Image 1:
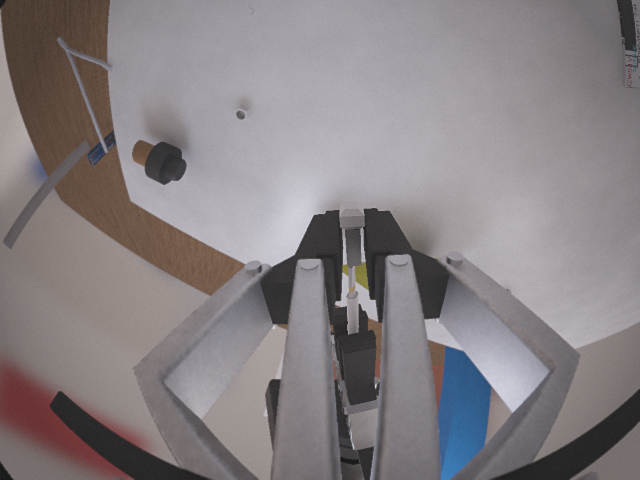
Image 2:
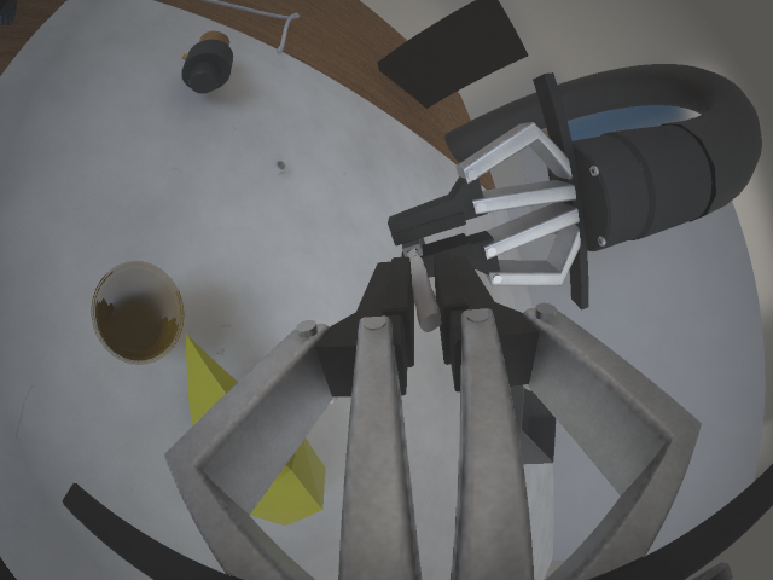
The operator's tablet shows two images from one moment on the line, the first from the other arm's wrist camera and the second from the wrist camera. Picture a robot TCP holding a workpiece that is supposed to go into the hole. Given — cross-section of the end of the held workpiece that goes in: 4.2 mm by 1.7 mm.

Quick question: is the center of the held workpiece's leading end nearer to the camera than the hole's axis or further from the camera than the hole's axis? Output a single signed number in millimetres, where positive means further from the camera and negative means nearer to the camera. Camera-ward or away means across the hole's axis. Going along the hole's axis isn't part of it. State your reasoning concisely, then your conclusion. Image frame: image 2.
Image 2: tip at (411, 251), hole at (412, 252)
Image 1: tip at (351, 265), hole at (354, 260)
Let g be the gap along the axis, d the offset away from image 2's camera, and s the offset to the right in image 2
s ≈ -0.3 mm
In image 2 it looks -0.1 mm out along the axis: 0.33 g + 0.94 d = -0.1
In image 1 it looks 2.4 mm out along the axis: 0.83 g - 0.17 d + 0.53 s = 2.4
Solving: g = 2.9 mm, d = -1.1 mm
Final answer: -1.1
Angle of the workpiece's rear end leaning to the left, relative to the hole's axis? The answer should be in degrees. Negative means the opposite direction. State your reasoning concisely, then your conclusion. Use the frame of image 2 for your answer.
Tip at (411, 251)
50 mm back along its center line: (425, 302)
If it were straight, that would be at (411, 308)
The difference has a component of 14.1 px to the right
At about 3.38 px/mm, that's 14.1 / 3.38 = 4.2 mm
Its rear end leans asin(4.2 / 50) = 5° that way, so its tip points to the left
Final answer: -5
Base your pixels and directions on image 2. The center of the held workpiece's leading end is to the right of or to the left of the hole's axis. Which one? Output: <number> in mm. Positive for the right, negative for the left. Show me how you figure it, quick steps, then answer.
Tip at (411, 251), hole at (412, 252)
Gap along the axis ≈ 2.8 mm
Pushed straight in, it lands at (411, 249)
Its miss has a component of 0.7 px to the left
Scale that way ≈ 2.18 px/mm
Offset = 0.7 / 2.18 = 0.3 mm
Final answer: -0.3
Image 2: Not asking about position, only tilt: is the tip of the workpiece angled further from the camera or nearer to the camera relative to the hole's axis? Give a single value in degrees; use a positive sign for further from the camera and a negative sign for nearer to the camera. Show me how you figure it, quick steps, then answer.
If it were straight, the workpiece would be seen about 19° from end-on
It's seen about 18° from end-on
Its rear end leans 19 - 18 = 1° nearer to the camera, so its tip points further from the camera
Final answer: 1
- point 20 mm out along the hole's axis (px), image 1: (355, 296)
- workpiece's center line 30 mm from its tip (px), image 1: (353, 319)
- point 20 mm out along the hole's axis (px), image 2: (412, 268)
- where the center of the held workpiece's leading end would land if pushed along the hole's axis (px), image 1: (351, 260)
